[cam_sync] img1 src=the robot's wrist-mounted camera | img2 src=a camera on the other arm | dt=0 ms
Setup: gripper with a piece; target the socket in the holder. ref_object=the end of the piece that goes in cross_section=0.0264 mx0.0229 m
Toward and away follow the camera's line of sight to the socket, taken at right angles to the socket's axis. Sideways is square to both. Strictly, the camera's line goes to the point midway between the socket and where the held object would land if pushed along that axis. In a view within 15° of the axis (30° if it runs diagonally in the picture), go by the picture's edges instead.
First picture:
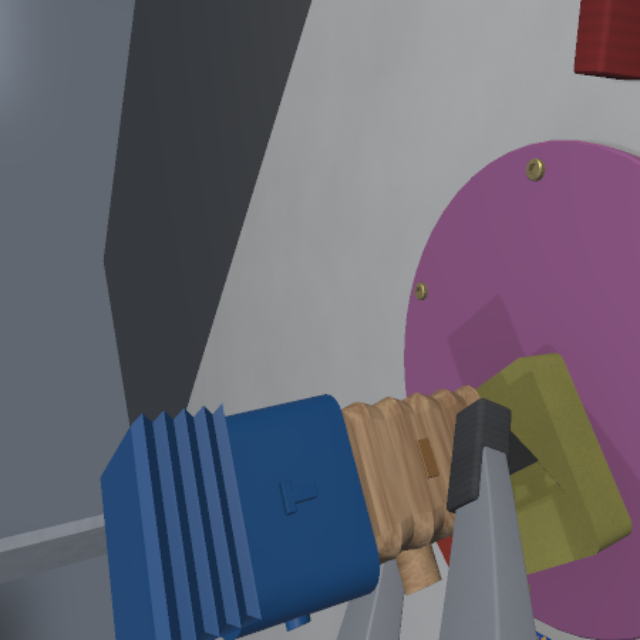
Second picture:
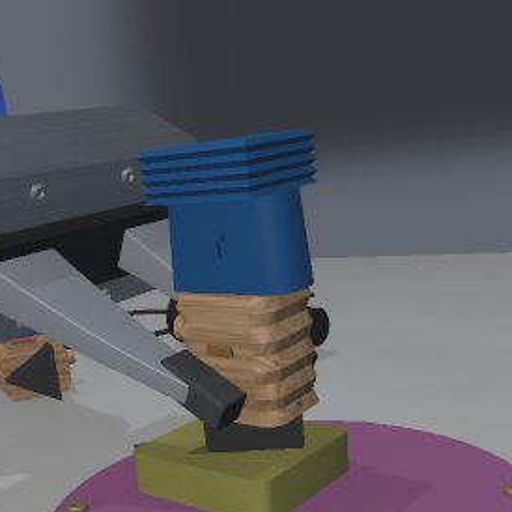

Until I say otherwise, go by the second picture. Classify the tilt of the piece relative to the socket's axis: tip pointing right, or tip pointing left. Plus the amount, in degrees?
2° right

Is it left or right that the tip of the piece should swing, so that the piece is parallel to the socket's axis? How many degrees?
2° left

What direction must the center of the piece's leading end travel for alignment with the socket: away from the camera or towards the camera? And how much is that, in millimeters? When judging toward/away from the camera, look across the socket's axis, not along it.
4.4 mm away

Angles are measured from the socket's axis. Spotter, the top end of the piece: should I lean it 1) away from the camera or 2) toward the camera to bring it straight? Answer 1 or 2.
1

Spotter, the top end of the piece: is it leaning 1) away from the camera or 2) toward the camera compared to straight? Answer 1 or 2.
2
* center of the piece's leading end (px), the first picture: [496, 448]
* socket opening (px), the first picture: [509, 473]
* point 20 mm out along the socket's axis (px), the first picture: [444, 495]
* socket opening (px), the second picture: [240, 440]
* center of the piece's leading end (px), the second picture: [258, 439]
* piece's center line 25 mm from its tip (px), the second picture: [248, 352]
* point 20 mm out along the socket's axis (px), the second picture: [234, 371]
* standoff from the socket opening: 1.4 mm
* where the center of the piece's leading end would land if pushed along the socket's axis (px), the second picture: [259, 444]
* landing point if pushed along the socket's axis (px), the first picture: [500, 447]
